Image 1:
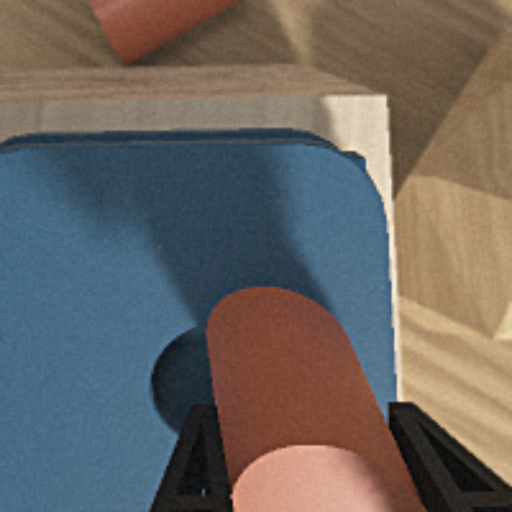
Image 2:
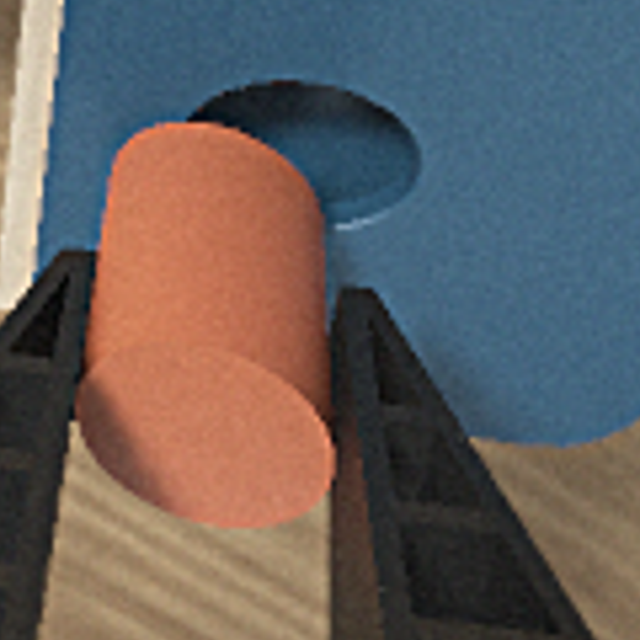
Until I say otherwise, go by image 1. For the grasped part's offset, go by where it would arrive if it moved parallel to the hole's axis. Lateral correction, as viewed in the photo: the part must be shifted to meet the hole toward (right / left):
Left

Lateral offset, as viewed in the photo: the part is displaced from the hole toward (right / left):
Right

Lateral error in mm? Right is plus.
9.2 mm

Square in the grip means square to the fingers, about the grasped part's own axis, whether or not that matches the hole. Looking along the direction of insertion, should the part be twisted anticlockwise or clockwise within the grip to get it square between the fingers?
anticlockwise

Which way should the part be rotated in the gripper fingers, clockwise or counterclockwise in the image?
Counterclockwise

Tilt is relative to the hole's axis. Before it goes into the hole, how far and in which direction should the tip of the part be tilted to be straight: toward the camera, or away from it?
7° away from the camera

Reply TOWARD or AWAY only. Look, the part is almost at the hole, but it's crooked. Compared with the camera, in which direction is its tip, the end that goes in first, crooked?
TOWARD

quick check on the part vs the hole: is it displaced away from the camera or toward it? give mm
toward the camera, 3.7 mm

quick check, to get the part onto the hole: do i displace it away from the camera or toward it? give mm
away from the camera, 3.7 mm

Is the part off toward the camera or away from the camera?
toward the camera

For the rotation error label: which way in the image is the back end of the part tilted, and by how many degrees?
Left, 3°

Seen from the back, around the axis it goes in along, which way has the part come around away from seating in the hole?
Clockwise

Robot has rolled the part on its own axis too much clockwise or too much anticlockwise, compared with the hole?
clockwise

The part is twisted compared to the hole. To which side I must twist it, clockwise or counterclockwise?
Counterclockwise
